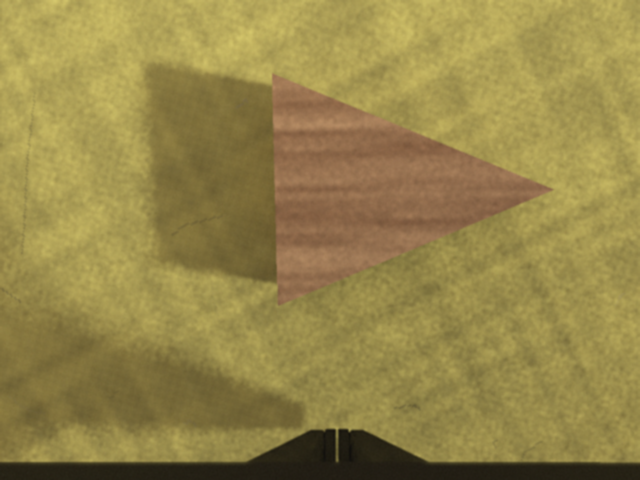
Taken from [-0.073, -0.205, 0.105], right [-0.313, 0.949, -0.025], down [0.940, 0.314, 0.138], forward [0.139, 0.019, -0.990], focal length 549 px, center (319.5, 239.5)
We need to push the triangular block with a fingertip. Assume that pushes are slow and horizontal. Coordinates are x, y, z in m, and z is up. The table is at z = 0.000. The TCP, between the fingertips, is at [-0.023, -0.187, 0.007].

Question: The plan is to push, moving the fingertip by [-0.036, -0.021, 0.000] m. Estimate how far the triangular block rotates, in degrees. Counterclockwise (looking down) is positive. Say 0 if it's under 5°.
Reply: -30
